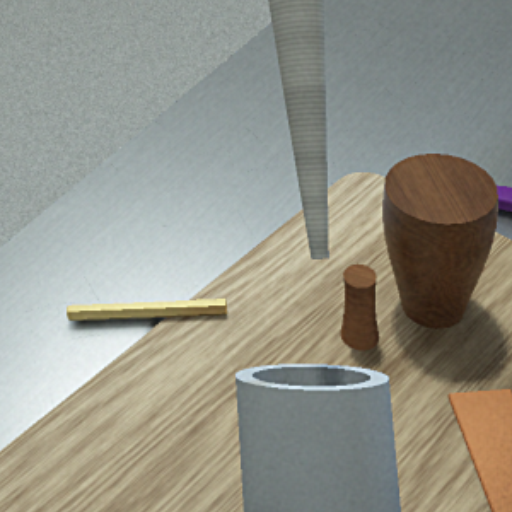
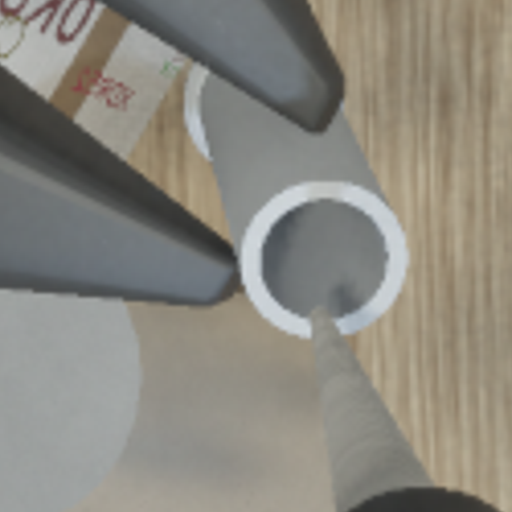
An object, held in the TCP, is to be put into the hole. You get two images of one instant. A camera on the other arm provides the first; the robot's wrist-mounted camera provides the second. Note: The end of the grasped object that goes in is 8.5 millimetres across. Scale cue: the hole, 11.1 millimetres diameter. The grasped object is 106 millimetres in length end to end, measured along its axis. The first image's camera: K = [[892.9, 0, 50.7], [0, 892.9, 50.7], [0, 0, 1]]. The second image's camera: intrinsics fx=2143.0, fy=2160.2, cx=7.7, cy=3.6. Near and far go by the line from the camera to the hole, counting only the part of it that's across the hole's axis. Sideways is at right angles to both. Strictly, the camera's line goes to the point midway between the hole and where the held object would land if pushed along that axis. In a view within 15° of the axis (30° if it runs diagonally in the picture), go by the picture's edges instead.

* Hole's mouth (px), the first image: (310, 375)
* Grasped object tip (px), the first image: (320, 258)
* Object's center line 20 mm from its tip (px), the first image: (301, 56)
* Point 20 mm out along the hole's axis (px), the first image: (294, 167)
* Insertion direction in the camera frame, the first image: [0.03, 0.98, -0.19]
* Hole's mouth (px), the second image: (323, 260)
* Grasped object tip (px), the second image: (319, 317)
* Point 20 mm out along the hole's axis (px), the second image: (358, 352)
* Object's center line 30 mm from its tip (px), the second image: (377, 477)
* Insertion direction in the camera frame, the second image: [0.01, -0.24, 0.97]
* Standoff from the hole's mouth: 11.1 mm
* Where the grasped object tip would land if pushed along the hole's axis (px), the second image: (302, 268)
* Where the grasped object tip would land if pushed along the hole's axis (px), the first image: (329, 377)

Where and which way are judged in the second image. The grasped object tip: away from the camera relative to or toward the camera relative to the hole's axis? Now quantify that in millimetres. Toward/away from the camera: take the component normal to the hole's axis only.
Away, 0.1 mm

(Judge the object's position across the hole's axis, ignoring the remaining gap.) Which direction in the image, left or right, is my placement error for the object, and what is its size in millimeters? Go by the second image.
Left, 1.9 mm

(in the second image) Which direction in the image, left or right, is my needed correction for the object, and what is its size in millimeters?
Right, 1.9 mm

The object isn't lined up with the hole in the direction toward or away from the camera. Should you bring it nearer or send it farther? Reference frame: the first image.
Farther

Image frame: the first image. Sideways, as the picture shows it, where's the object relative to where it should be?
Too far right

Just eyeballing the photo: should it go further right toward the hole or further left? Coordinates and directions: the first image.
It should go further left.
